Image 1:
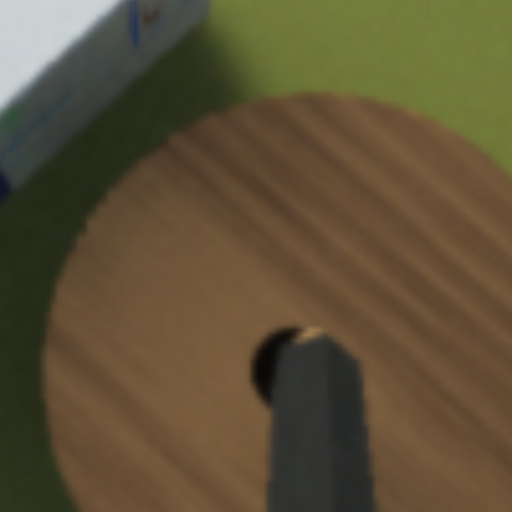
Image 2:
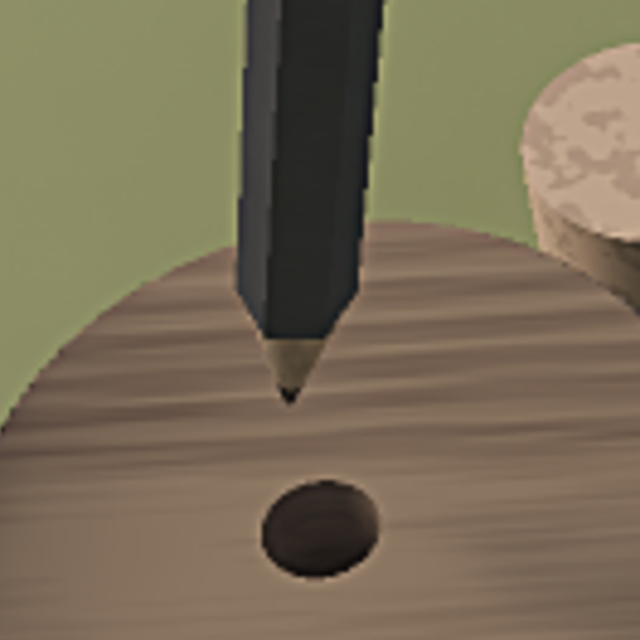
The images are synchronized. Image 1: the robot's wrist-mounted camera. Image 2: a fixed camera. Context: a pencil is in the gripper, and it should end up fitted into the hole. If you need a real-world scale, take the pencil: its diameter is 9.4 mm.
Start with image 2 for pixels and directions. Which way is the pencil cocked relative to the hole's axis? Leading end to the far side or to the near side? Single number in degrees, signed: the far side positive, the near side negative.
16
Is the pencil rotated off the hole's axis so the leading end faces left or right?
left
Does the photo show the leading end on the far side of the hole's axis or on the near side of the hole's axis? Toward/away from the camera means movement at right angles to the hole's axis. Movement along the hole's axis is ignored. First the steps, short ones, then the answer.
Leading end at (289, 399), hole at (321, 529)
Gap along the axis ≈ 11.4 mm
Pushed straight in, it lands at (304, 487)
Its miss has a component of 43.8 px to the far side
Scale that way ≈ 9.76 px/mm
Offset = 43.8 / 9.76 = 4.5 mm
Answer: far side
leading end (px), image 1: (315, 327)
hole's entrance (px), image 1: (293, 370)
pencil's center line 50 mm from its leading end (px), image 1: (318, 472)
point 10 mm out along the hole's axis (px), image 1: (299, 368)
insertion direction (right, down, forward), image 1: [-0.09, 0.26, 0.96]
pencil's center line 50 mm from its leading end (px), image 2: (308, 105)
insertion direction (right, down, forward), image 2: [0.04, 0.77, 0.63]
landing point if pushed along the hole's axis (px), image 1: (308, 332)
